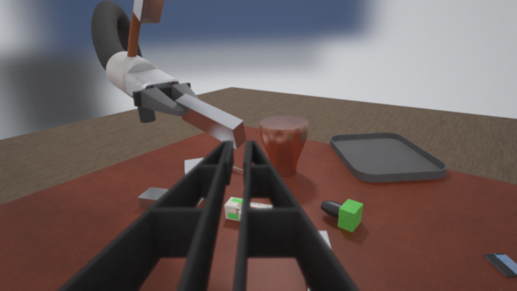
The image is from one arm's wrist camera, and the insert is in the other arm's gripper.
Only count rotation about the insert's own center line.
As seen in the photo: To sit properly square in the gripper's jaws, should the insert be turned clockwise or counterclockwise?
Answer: clockwise
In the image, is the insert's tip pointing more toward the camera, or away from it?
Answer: toward
